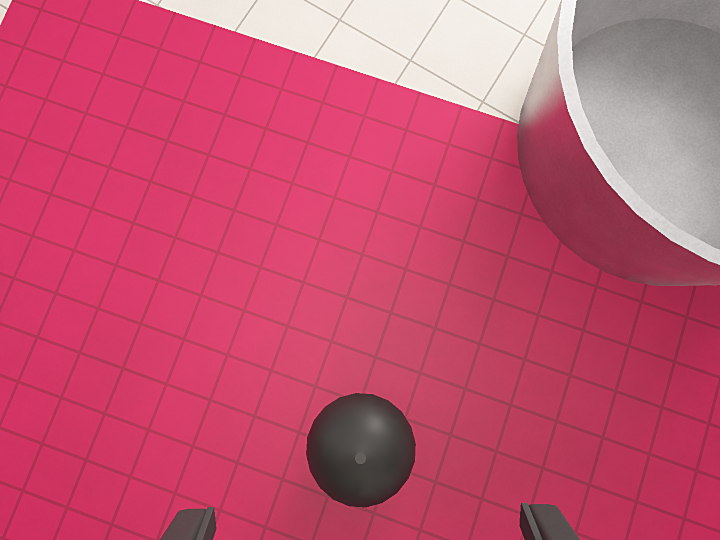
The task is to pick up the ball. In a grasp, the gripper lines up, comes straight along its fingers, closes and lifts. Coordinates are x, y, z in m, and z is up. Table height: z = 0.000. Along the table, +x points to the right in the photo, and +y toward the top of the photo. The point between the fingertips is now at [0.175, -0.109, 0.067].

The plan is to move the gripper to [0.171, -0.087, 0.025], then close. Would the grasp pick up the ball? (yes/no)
no
